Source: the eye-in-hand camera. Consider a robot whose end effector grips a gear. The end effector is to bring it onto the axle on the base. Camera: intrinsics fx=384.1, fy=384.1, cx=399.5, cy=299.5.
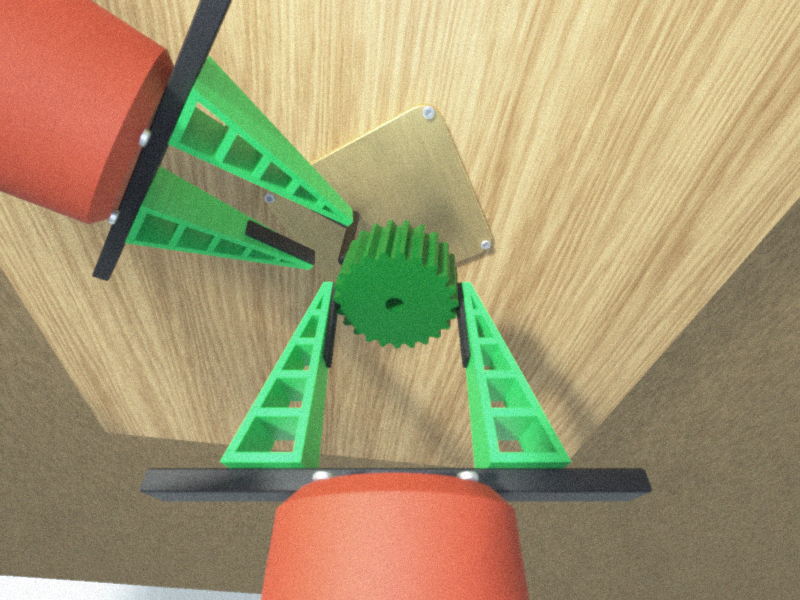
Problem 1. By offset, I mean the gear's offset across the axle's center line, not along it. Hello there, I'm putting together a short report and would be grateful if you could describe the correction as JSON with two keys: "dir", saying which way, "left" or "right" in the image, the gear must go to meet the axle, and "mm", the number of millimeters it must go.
{"dir": "left", "mm": 26}
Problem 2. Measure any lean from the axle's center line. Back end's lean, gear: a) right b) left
b
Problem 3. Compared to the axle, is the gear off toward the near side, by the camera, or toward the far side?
Toward the near side, 27 mm.
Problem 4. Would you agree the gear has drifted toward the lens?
Yes
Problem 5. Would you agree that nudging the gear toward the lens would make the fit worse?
Yes
